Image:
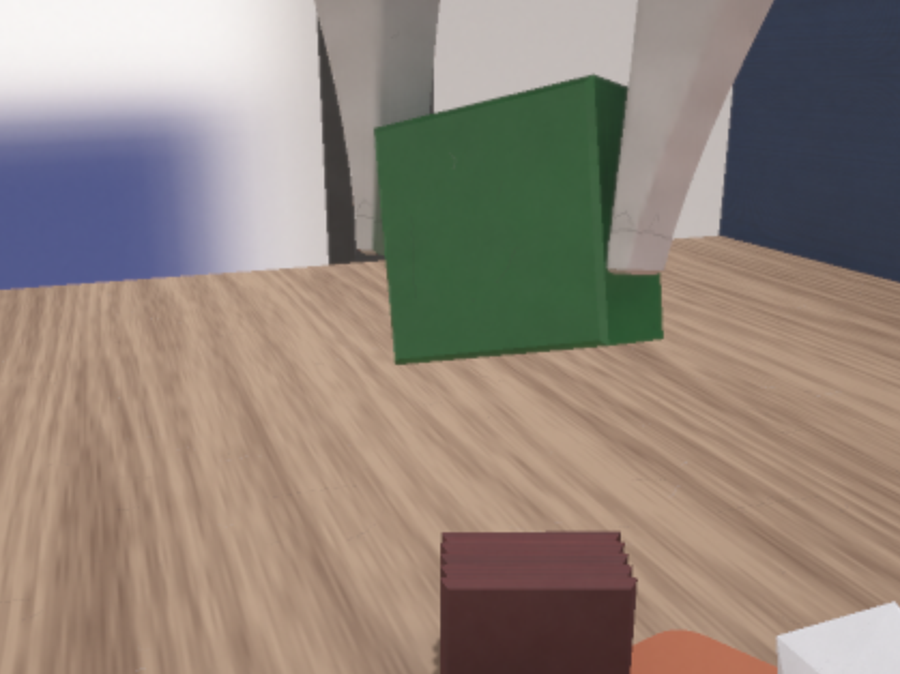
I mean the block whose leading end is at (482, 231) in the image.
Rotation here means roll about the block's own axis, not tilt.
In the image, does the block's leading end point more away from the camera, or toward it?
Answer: toward
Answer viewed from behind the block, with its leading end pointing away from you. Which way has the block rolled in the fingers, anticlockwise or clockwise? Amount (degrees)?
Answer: 11° clockwise
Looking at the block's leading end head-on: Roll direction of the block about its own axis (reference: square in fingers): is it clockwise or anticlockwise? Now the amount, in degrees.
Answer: 11° anticlockwise
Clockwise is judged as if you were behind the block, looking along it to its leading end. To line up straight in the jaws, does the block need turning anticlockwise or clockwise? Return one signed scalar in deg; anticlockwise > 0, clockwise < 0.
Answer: 11
